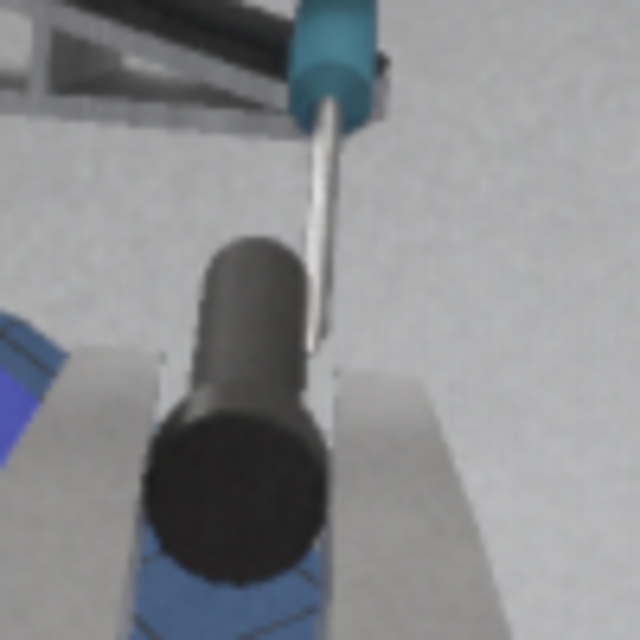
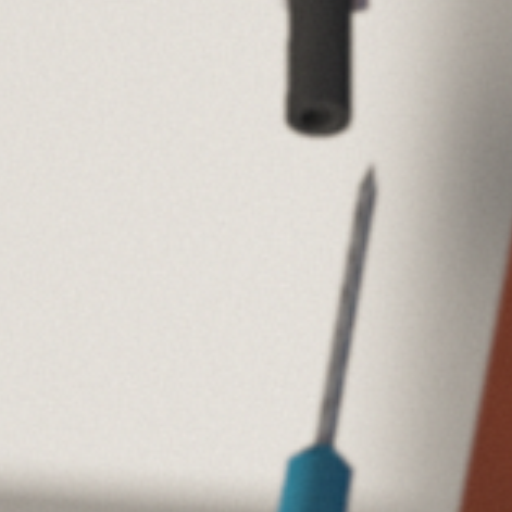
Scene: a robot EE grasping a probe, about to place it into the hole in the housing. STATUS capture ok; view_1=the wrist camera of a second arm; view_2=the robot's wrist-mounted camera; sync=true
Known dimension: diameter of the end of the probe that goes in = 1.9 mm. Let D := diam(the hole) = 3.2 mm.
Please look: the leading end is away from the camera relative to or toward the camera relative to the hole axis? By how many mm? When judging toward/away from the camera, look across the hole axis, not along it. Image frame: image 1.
Away, 5.0 mm

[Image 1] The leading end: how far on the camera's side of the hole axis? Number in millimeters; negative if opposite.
-5.0

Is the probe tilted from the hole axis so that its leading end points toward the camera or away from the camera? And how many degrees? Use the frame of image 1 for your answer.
Away, 8°

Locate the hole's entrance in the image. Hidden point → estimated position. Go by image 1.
(256, 288)

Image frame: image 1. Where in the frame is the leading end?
(310, 357)

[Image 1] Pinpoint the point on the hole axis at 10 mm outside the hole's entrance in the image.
(262, 220)

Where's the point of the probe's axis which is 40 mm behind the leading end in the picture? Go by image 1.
(335, 36)

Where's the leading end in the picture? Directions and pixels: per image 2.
(372, 162)

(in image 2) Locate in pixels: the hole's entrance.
(318, 120)

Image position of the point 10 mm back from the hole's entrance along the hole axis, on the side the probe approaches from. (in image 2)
(316, 214)

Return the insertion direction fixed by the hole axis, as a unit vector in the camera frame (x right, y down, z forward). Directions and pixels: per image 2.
[0.00, -0.91, 0.42]

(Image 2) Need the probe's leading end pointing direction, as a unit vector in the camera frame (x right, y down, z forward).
[0.14, -0.90, 0.41]

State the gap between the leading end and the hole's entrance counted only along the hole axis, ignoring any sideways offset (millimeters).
2.4 mm

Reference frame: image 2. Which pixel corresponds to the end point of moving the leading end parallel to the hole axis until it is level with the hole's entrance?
(372, 141)

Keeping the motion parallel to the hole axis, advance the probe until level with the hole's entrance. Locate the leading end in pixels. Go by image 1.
(310, 375)
